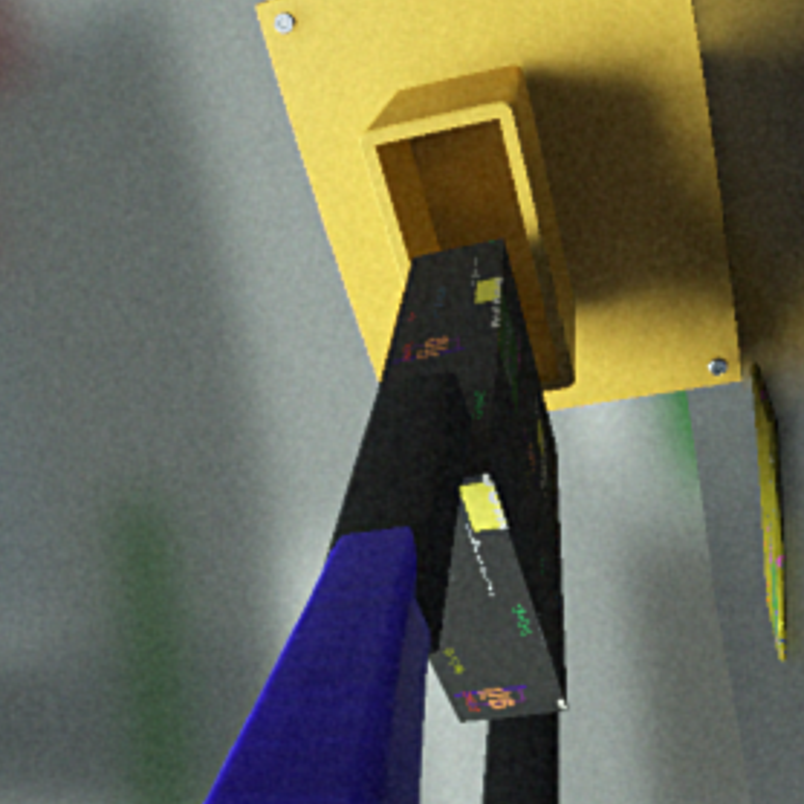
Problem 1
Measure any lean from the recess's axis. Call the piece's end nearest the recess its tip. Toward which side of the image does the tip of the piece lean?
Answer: Left
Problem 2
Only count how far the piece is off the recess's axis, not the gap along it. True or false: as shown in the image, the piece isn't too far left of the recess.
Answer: True
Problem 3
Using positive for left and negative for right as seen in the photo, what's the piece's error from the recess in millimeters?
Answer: -6.4 mm
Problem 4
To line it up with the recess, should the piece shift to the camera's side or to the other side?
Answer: the camera's side
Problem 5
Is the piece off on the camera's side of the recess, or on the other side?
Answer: the other side
